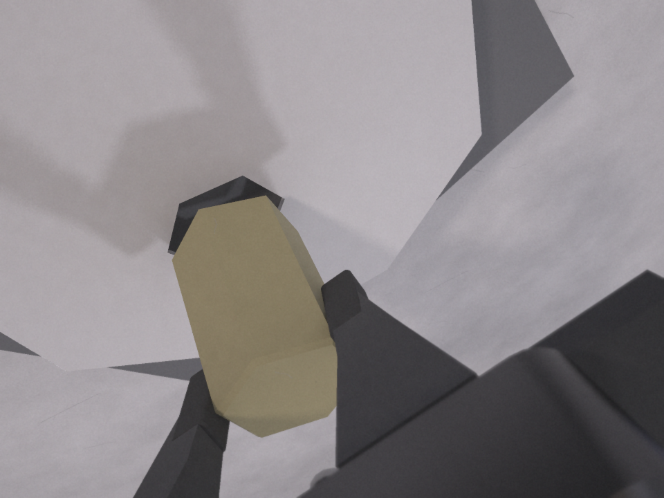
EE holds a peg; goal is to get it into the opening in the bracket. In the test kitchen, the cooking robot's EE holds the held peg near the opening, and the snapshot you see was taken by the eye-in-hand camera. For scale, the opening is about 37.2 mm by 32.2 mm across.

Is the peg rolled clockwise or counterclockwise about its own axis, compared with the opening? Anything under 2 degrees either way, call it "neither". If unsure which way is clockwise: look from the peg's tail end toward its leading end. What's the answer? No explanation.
clockwise
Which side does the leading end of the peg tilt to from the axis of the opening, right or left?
right
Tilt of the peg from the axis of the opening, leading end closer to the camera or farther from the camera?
farther
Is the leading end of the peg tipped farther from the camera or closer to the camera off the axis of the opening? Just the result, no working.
farther
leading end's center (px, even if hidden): (235, 242)
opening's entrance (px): (227, 225)
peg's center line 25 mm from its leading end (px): (260, 305)
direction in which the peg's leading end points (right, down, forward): [-0.36, -0.66, 0.66]
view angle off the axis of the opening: 49.1 degrees
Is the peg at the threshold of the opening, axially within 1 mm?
no
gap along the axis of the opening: 7.2 mm
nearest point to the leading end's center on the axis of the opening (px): (235, 242)
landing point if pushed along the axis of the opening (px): (227, 225)
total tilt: 7.3 degrees
